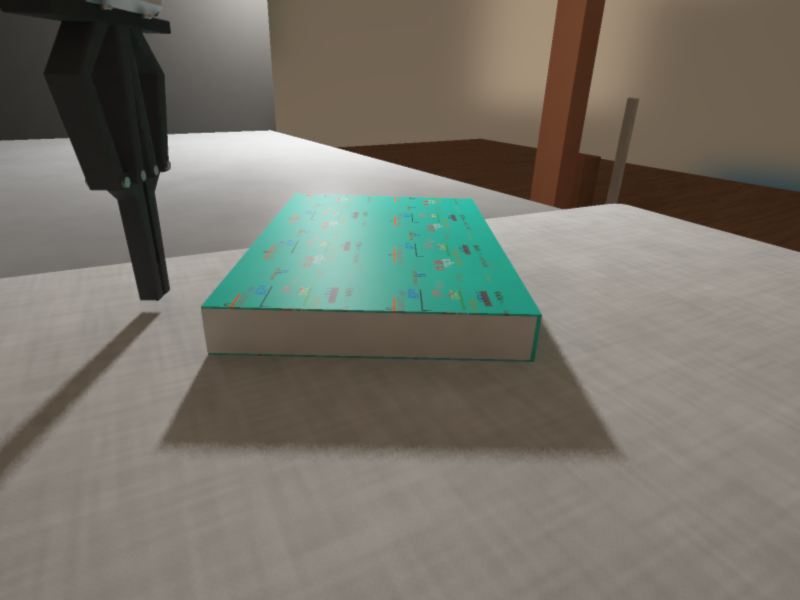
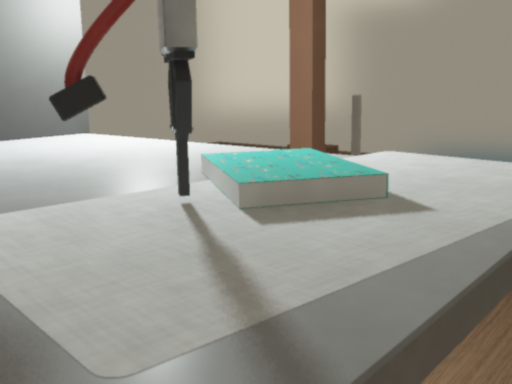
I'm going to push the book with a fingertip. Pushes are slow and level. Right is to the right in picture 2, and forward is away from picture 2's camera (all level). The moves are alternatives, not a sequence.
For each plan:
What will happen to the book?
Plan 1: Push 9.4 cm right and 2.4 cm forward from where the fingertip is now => It slides, and turns counterclockwise by about 20° (seen from above).
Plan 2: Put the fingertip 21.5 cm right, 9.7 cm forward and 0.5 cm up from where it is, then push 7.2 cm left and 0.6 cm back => It slides along with almost no turn.
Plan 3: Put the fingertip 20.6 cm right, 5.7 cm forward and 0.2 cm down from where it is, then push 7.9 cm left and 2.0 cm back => It slides, and turns clockwise by about 20° (seen from above).
